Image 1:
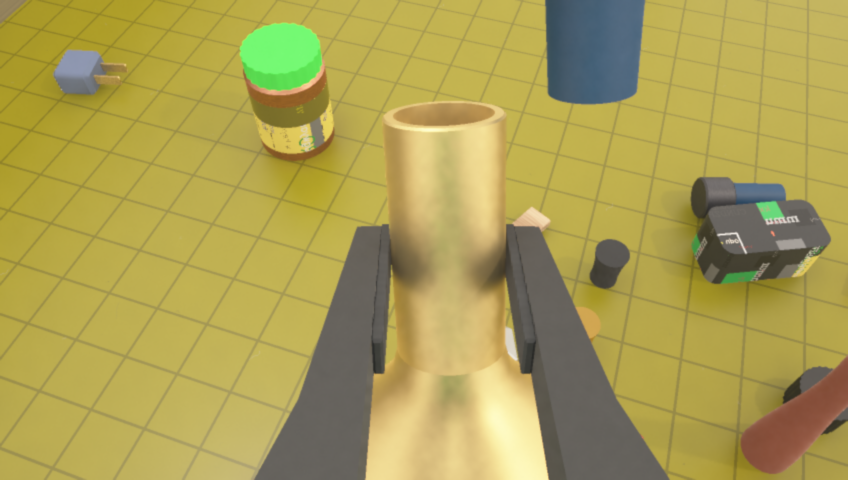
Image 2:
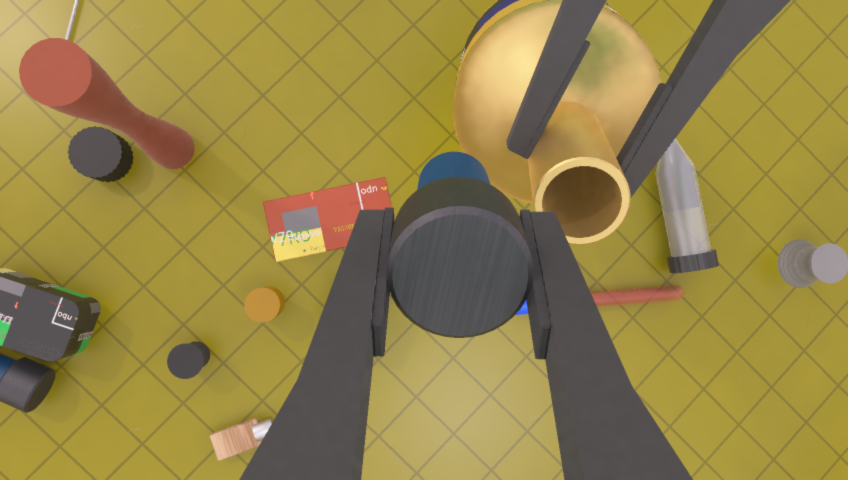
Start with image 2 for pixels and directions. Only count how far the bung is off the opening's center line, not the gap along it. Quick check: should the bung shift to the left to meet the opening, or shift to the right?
It should shift to the right.

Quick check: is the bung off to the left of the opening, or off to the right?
It's off to the left.

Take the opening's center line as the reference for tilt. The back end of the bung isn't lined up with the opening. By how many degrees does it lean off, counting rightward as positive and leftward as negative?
+5°

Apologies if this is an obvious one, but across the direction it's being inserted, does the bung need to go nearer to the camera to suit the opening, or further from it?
further

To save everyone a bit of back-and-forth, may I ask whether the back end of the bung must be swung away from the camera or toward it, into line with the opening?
Away
